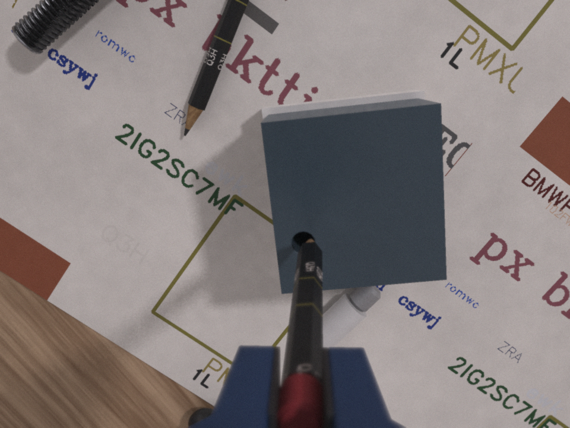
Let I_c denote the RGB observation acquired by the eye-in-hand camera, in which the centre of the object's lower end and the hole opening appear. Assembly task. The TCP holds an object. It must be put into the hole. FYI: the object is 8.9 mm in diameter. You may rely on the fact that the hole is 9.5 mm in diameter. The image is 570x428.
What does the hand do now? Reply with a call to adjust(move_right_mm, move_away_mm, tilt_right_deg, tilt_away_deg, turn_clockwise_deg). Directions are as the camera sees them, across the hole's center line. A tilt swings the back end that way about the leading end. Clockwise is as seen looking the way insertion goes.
adjust(-3.0, 3.9, 1, 0, 0)
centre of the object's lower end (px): (310, 239)
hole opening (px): (303, 243)
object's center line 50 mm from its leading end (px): (307, 290)
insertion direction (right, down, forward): [0.04, -0.26, 0.96]
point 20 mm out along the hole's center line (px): (302, 260)
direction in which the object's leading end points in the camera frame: [0.06, -0.26, 0.96]
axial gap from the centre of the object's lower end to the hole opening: 6.8 mm
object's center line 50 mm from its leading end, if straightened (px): (311, 291)
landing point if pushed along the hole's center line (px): (310, 234)
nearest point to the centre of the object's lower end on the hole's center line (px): (303, 248)
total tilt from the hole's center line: 1°
